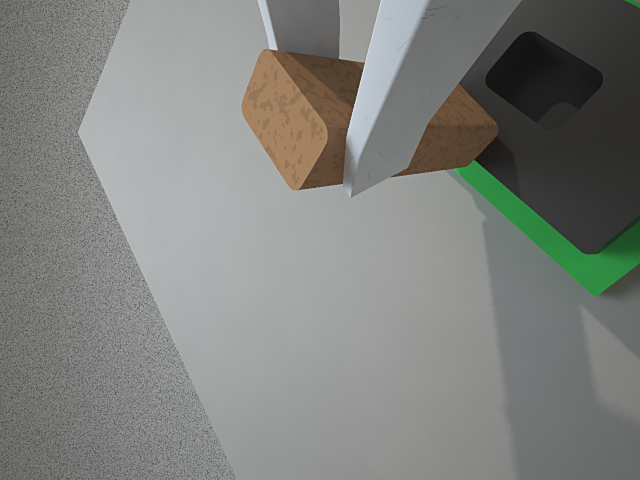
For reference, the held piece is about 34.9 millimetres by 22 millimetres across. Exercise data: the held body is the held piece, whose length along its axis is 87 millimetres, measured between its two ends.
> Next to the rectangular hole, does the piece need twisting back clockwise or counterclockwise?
counterclockwise
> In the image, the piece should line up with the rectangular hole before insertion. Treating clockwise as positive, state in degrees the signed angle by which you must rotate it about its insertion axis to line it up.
-7°
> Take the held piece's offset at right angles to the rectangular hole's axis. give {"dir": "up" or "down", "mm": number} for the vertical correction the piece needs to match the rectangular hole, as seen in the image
{"dir": "up", "mm": 11}
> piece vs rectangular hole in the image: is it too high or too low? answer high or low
low
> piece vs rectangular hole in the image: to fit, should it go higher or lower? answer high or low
high
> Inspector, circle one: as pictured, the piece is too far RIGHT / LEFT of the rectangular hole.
Left
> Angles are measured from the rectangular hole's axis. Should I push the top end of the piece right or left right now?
Right
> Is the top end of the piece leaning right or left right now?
Left
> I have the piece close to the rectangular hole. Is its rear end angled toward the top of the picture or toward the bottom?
Bottom
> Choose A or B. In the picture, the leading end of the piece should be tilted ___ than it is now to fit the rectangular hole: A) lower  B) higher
A
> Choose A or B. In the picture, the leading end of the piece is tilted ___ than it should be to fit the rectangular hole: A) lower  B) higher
B
